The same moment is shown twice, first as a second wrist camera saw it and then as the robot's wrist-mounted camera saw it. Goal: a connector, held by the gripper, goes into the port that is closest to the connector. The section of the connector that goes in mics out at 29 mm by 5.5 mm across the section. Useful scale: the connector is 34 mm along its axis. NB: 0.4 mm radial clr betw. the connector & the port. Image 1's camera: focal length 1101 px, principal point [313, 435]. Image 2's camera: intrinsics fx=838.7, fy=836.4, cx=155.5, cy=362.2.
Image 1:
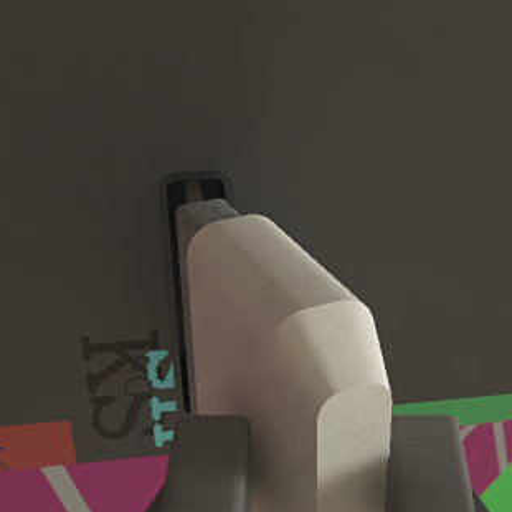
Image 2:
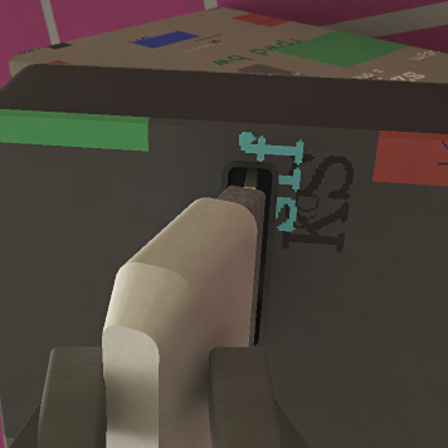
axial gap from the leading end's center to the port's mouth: 5.6 mm
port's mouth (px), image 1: [203, 303]
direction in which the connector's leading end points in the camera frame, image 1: [-0.44, -0.51, 0.74]
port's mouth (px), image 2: [244, 262]
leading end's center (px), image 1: [207, 325]
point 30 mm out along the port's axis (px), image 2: [223, 376]
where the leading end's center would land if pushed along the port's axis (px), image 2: [244, 263]
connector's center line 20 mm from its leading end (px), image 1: [283, 416]
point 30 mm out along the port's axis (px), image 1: [231, 455]
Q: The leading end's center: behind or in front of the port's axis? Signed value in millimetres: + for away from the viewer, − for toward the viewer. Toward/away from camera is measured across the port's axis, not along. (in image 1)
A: -0.2
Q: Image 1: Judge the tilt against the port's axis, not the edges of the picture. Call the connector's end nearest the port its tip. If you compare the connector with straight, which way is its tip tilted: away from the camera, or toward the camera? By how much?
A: Toward the camera, 2 degrees
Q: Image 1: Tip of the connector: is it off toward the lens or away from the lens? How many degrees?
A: Toward the lens, 2°
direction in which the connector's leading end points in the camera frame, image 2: [0.44, -0.51, 0.74]
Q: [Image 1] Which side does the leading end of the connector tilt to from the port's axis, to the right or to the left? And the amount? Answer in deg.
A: 16° left
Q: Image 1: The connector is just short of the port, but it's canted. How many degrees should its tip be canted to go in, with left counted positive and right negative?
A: -16°
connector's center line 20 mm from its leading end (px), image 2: [183, 350]
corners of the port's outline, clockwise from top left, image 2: [228, 166], [273, 169], [258, 346], [219, 343]
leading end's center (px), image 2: [241, 281]
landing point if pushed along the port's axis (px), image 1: [202, 302]
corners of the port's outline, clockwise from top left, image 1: [165, 181], [224, 177], [235, 410], [184, 415]
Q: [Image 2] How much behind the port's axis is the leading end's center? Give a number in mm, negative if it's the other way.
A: 0.2
